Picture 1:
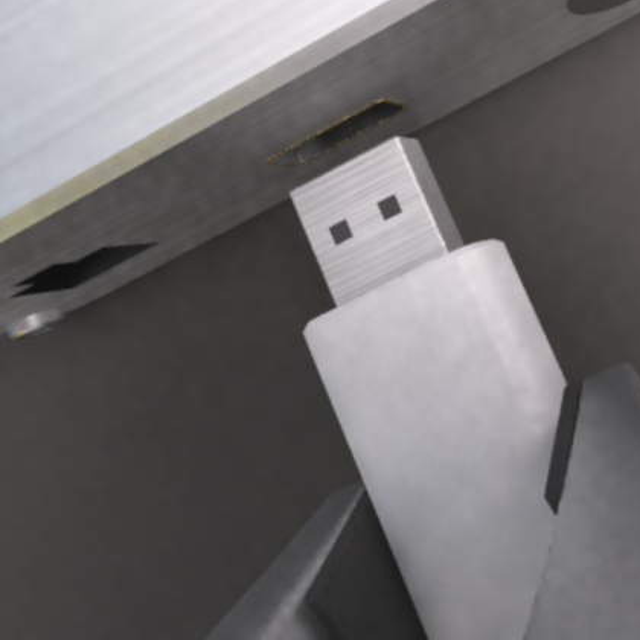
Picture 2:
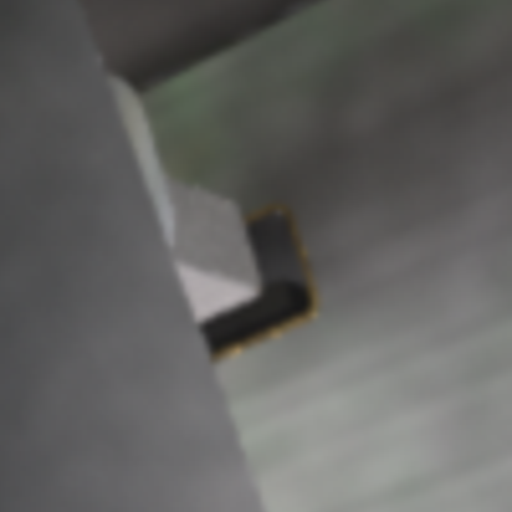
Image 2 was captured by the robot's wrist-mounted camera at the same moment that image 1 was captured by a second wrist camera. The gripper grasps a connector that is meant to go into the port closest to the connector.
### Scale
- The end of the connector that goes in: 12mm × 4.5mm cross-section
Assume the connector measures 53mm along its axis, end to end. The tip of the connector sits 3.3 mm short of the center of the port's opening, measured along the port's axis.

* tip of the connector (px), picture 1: x=354, y=164
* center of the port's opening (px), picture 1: x=338, y=134
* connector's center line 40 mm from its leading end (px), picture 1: x=528, y=570
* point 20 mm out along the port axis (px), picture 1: x=422, y=327
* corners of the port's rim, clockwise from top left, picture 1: x=266, y=162, x=380, y=100, x=407, y=107, x=300, y=164
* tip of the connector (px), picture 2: x=145, y=295
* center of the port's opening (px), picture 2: x=188, y=308
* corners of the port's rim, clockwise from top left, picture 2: x=70, y=306, x=284, y=206, x=317, y=310, x=95, y=408
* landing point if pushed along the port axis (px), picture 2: x=185, y=307
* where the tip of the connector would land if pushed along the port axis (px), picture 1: x=340, y=133
